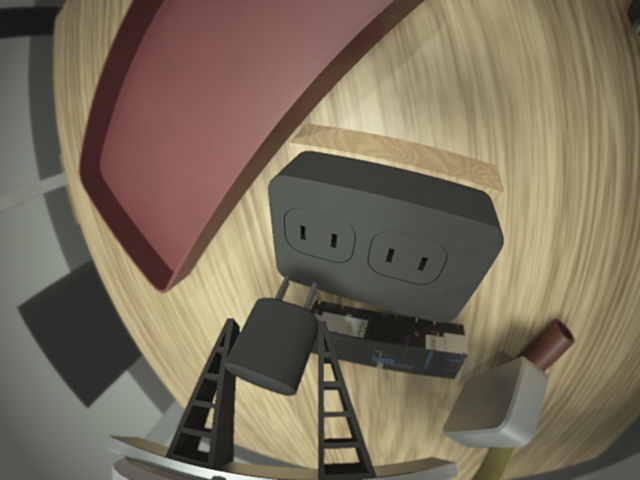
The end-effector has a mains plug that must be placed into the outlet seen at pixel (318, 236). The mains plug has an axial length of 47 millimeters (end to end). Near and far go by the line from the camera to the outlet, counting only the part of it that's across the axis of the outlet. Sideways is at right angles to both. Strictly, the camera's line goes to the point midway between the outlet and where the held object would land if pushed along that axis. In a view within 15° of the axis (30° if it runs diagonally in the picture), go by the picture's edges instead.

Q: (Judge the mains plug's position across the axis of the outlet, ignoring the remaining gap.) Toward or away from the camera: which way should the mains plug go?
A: Toward the camera
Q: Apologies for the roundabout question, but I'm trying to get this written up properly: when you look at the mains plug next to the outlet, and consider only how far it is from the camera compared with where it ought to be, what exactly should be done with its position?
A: Move it closer to the camera
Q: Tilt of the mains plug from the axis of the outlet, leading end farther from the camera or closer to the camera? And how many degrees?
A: closer, 2 degrees
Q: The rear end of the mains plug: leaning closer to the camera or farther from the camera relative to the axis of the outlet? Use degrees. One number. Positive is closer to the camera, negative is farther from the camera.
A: -2
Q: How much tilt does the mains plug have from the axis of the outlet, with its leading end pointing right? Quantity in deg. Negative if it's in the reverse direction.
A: -4
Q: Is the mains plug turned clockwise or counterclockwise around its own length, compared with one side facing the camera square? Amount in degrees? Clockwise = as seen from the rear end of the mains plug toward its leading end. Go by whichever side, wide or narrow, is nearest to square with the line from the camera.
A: counterclockwise, 15 degrees
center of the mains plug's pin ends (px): [301, 283]
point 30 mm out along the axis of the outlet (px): [285, 296]
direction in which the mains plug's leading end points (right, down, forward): [0.29, -0.68, 0.68]
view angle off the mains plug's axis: 58 degrees
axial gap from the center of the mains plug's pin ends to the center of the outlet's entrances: 5.6 mm
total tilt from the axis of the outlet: 4 degrees
